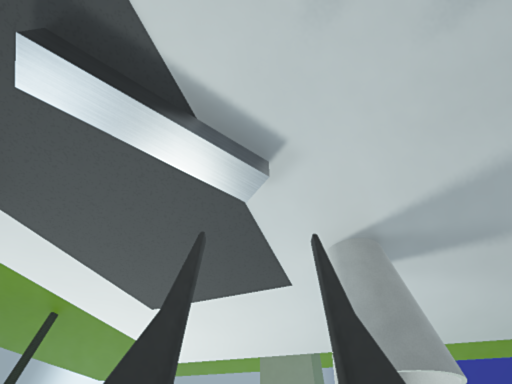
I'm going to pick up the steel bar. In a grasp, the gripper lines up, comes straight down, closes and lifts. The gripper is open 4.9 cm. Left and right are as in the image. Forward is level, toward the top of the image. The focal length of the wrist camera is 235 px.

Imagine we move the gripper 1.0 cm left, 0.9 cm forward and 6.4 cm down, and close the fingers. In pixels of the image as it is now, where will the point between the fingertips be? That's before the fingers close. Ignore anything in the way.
(244, 149)

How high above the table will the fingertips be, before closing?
1.0 cm

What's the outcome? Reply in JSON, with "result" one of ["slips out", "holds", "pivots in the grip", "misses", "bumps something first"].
{"result": "bumps something first"}
